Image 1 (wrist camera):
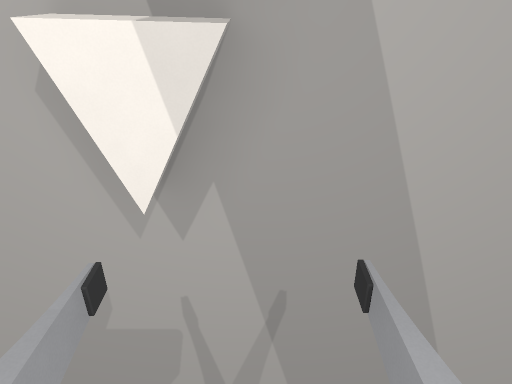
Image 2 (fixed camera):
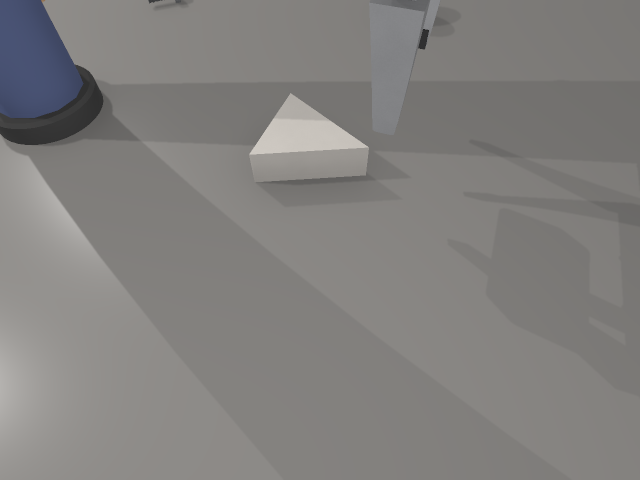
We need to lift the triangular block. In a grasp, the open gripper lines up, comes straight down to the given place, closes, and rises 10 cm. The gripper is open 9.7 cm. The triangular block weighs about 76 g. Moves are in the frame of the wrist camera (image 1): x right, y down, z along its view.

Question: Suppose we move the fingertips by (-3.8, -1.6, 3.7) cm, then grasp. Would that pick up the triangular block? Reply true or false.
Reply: false

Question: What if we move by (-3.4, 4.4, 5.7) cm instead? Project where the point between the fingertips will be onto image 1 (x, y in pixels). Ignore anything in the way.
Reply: (174, 332)

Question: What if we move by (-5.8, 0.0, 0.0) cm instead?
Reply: (80, 273)

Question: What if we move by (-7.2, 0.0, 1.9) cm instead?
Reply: (68, 264)

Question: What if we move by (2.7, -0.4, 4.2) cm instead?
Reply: (290, 248)
